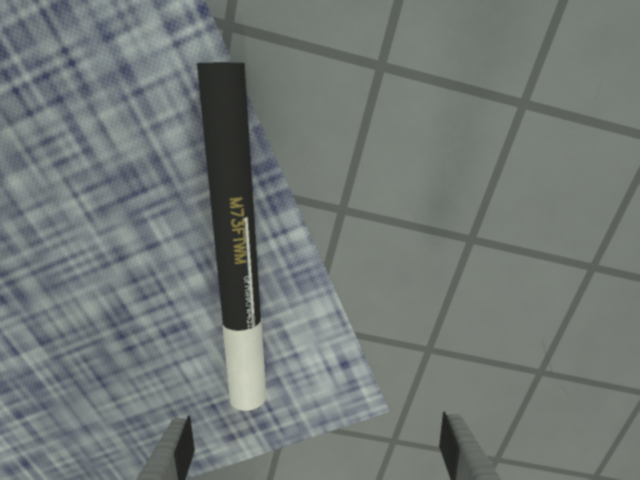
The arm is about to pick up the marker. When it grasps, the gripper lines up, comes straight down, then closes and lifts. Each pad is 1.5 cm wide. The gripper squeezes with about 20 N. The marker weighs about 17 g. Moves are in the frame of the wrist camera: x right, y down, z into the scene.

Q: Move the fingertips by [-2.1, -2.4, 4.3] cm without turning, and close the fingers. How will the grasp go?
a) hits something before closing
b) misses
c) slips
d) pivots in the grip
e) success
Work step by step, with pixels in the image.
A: Open fingertips: [174, 333] and [365, 330]
Their height above the table: 0.4 cm
Way in: clear.
The fingers overlap it by 1.2 cm from their tips.
Width at the pads: 1.7 cm
Once gripped, the pads press on it head-on.
Weight: about 17 g
Center of mass: [236, 255], 3.8 cm horizontally from the middle of where it's gripped
The pads can hold that.
Answer: e

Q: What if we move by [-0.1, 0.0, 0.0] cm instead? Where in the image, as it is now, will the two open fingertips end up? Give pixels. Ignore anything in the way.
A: [188, 432] and [436, 429]

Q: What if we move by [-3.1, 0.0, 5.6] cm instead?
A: [161, 379] and [340, 376]

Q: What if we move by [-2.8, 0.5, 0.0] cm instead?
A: [110, 446] and [358, 442]

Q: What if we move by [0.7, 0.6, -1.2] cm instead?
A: [204, 471] and [474, 466]
